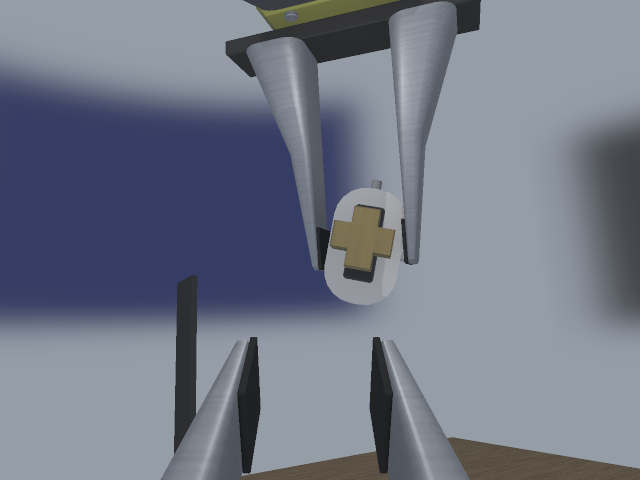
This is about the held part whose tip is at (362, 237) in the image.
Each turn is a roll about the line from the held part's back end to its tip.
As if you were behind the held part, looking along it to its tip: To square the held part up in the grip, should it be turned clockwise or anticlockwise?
Clockwise
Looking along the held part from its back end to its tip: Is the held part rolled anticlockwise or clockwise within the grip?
Anticlockwise
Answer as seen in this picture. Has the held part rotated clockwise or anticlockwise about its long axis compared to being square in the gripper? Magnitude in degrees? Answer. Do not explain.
Clockwise, 14 degrees
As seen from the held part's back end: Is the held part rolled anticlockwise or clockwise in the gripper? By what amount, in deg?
Anticlockwise, 14 degrees
